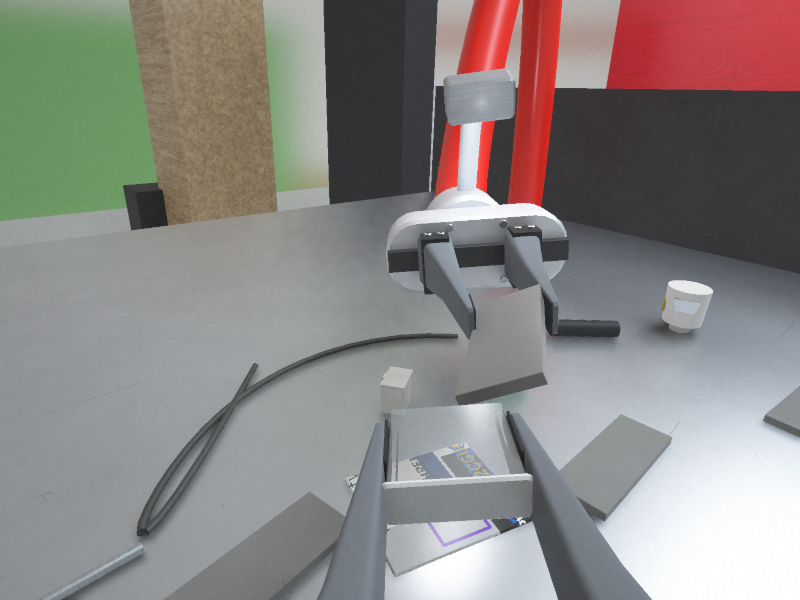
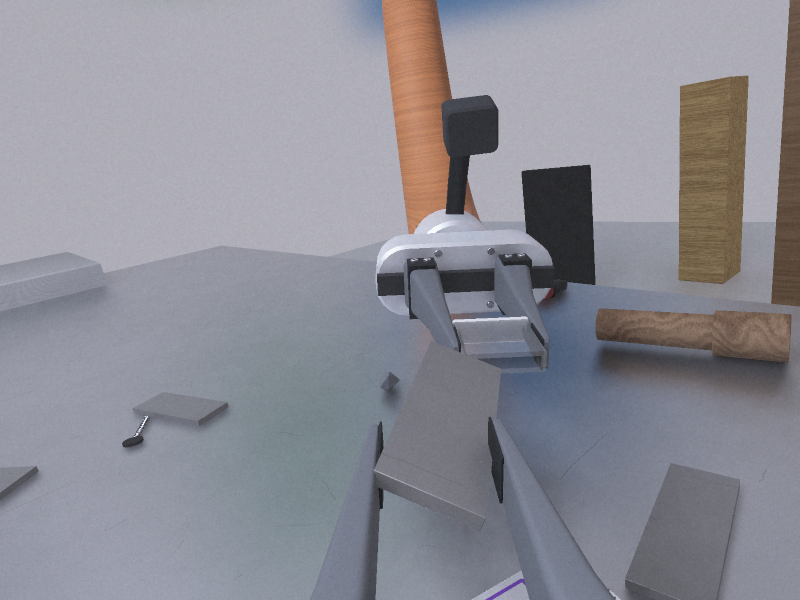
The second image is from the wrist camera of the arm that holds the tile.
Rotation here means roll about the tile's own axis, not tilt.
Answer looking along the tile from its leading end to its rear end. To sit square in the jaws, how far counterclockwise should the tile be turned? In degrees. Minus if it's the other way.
-21

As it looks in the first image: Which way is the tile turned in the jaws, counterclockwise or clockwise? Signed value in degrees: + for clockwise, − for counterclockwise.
-21

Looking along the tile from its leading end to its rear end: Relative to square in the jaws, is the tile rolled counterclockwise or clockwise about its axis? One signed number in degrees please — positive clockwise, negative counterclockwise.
-21
